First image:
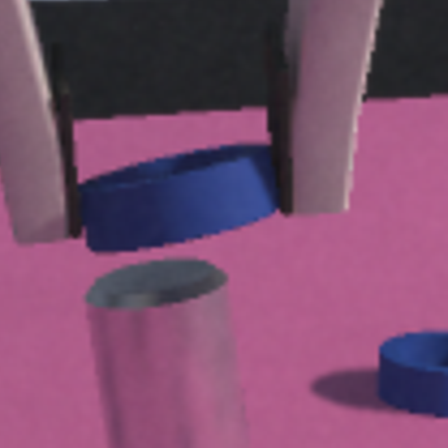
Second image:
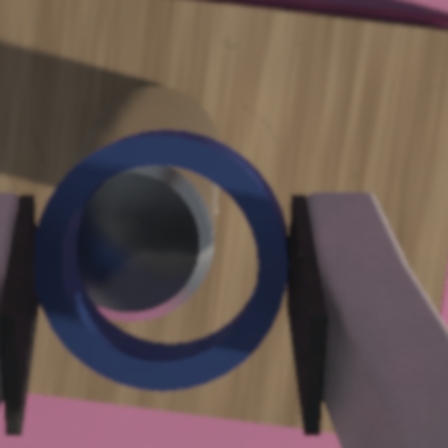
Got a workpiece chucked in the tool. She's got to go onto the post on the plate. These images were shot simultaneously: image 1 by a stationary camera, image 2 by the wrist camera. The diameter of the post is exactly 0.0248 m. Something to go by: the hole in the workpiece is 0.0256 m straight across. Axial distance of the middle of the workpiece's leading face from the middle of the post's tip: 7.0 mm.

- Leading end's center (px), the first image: [184, 228]
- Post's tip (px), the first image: [154, 275]
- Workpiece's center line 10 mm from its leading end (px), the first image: [171, 170]
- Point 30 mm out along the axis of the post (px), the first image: [129, 100]
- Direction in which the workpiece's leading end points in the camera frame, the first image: [0.22, 0.92, 0.34]
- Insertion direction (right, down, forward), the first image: [0.15, 0.88, 0.44]
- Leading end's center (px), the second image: [168, 250]
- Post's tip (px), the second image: [127, 243]
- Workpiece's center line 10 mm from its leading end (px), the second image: [159, 263]
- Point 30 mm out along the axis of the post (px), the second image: [107, 311]
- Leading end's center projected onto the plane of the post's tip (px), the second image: [170, 236]
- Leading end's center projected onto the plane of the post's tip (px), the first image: [189, 268]
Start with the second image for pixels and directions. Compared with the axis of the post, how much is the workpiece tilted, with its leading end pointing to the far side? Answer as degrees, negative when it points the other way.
+6
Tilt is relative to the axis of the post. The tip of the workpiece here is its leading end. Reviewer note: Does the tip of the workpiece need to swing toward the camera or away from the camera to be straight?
The tip needs to swing 6° toward the camera.
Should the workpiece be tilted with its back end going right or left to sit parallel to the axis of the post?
Right
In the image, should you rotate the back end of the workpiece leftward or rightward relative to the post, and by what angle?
Rightward, 5°
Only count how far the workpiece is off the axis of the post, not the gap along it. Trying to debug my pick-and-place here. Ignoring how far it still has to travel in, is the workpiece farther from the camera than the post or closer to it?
Closer
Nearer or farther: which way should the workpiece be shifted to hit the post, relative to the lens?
Farther
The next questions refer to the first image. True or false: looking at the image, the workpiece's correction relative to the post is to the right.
False
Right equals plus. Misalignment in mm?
6 mm
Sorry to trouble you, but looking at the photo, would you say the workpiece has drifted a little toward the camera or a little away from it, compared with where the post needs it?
away
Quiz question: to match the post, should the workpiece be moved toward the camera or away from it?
Toward it
